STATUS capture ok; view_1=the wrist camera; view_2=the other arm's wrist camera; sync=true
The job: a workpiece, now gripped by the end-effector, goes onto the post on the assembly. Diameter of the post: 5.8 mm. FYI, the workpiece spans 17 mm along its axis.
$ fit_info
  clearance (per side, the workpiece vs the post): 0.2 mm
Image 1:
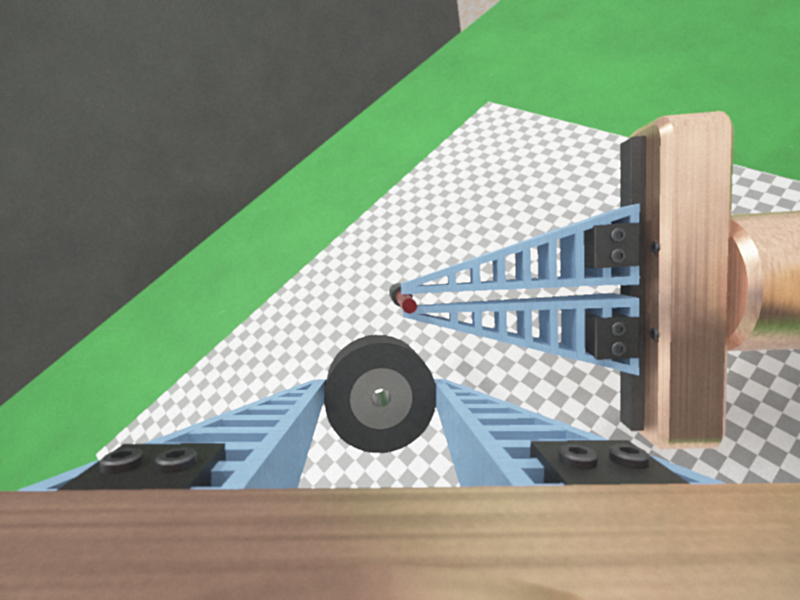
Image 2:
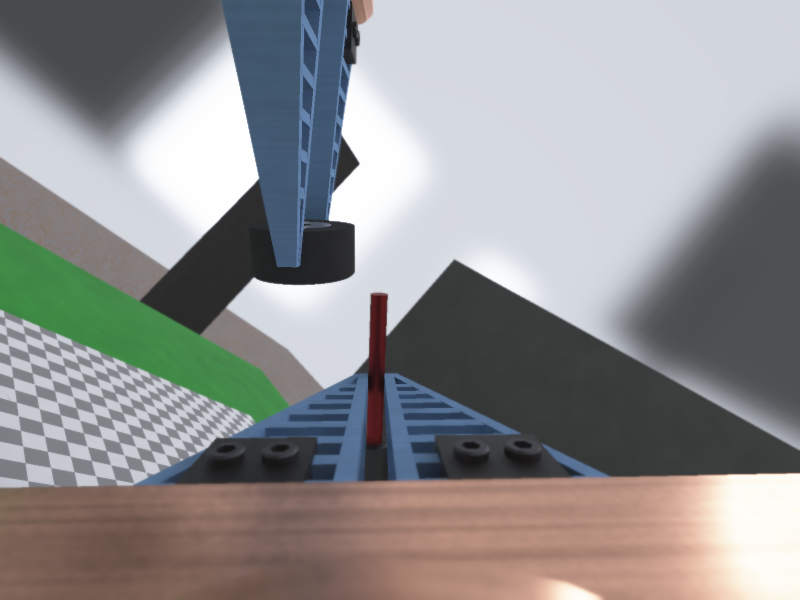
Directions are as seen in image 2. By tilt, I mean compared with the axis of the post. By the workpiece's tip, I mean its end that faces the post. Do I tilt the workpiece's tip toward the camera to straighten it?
Yes.

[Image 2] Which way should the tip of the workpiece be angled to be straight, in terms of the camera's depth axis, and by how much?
Toward the camera, 5°

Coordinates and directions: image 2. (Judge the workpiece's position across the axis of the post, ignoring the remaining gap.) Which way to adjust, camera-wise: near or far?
Near.

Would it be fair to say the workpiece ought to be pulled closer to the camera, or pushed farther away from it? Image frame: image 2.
pulled

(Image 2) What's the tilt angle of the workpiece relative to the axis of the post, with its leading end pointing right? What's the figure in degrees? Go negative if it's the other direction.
1

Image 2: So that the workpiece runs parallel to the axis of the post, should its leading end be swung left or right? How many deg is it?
1° left

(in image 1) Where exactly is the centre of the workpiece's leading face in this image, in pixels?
(376, 383)

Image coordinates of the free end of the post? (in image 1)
(409, 306)

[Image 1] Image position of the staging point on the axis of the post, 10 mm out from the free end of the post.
(411, 308)

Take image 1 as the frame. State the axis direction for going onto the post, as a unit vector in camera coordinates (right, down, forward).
[-0.03, -0.08, 1.00]

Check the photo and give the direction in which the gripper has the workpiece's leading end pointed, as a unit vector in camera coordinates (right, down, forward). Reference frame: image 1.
[-0.11, -0.09, 0.99]

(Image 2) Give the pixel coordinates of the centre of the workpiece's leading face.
(304, 273)

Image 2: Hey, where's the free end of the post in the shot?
(379, 294)

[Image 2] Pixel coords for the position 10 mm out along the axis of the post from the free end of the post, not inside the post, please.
(380, 264)

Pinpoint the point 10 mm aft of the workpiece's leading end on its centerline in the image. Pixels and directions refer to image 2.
(303, 245)

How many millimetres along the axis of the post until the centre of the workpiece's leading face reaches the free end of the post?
4.2 mm

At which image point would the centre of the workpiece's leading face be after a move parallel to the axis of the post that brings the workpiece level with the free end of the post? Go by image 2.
(304, 284)

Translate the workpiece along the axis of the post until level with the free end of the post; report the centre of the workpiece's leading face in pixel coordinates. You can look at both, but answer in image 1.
(377, 380)

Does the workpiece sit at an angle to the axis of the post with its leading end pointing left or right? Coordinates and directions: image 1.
left

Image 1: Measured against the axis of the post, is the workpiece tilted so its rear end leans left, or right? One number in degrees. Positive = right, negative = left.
5
